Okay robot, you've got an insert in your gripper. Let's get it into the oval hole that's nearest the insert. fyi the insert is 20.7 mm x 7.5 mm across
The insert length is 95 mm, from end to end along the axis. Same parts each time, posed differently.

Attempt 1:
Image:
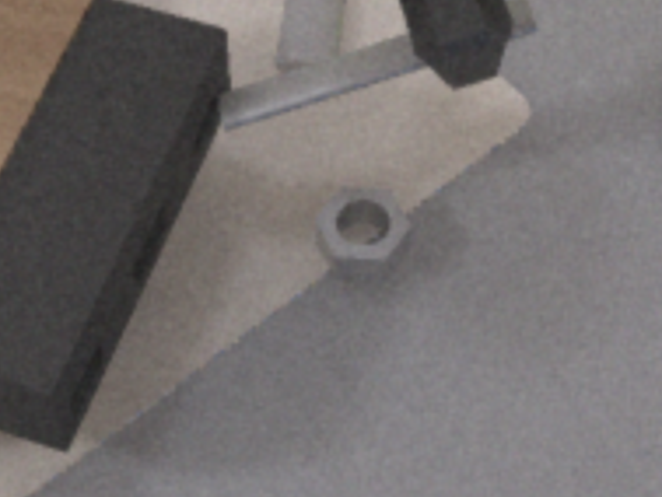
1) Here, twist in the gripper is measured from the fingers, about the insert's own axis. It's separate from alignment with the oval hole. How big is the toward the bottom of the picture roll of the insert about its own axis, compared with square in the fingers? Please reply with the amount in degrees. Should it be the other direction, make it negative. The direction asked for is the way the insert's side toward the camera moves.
-23
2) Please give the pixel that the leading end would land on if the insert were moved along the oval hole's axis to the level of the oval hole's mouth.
(209, 108)
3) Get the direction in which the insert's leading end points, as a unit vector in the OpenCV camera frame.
[-0.95, 0.30, 0.10]

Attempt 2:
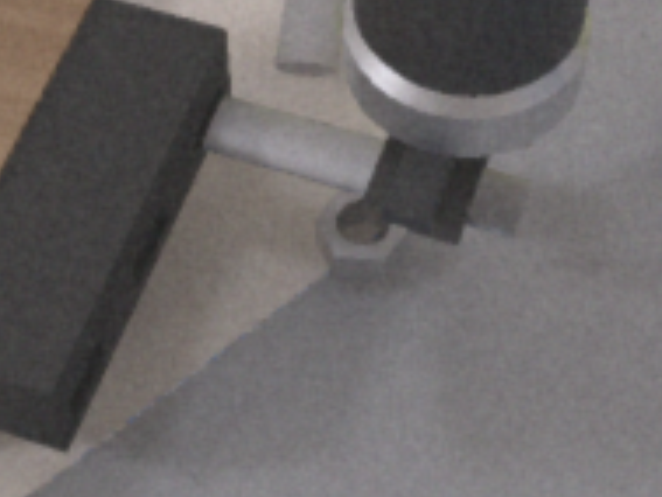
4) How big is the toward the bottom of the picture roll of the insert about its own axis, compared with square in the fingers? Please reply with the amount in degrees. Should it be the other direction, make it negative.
0
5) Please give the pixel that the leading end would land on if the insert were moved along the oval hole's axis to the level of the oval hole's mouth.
(208, 120)
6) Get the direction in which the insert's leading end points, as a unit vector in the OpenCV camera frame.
[-0.94, -0.27, 0.20]

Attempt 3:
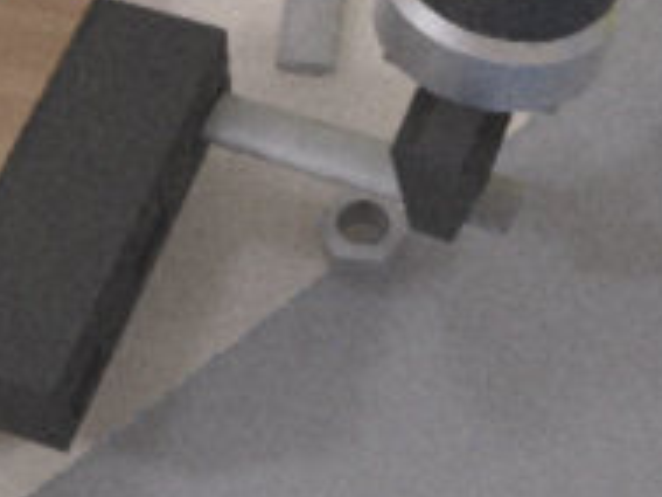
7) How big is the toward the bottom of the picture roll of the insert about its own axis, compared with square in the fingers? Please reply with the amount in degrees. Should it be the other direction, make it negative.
5
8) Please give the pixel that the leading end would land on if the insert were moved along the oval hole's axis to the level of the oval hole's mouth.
(212, 115)
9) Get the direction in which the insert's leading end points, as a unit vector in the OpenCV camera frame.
[-0.93, -0.29, 0.23]

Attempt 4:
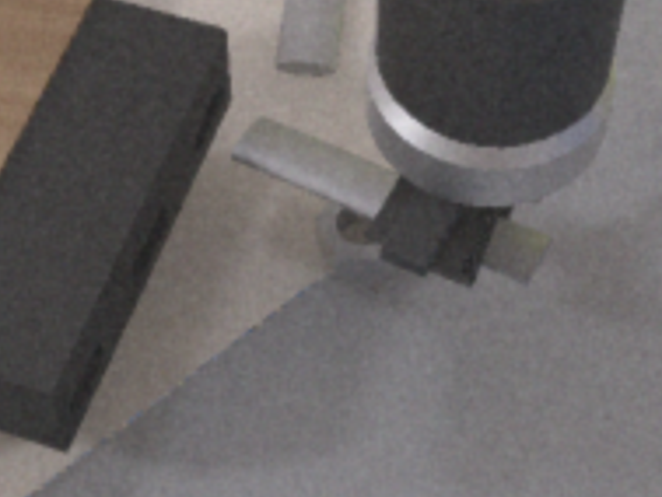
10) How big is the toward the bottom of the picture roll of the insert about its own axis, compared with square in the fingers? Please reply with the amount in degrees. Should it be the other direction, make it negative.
-13
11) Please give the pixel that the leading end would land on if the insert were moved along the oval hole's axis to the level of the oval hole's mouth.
(209, 126)
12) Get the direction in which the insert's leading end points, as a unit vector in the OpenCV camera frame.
[-0.88, -0.38, 0.27]

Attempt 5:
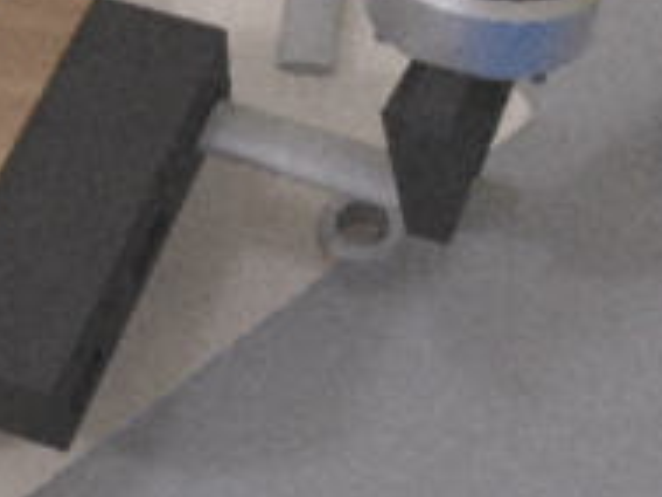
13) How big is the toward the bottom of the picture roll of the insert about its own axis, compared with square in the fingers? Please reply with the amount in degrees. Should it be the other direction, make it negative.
17
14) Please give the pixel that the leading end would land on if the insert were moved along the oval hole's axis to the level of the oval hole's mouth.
(208, 123)
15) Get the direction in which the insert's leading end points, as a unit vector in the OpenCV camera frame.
[-0.94, -0.29, 0.17]
